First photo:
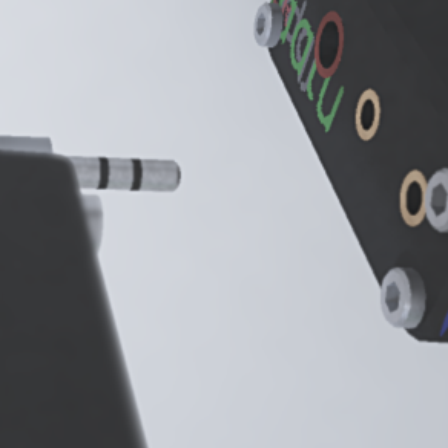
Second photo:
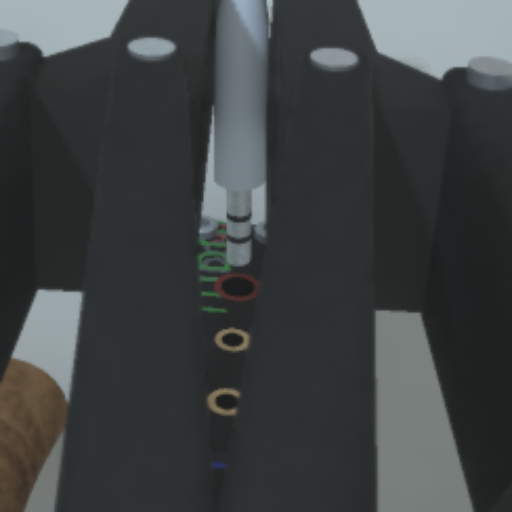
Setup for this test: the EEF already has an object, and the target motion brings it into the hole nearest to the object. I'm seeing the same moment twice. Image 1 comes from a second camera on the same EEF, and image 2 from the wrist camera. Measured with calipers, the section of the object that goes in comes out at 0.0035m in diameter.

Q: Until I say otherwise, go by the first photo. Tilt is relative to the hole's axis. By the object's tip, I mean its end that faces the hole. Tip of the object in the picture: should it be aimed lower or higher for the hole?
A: lower
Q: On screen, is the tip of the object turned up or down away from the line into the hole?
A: up
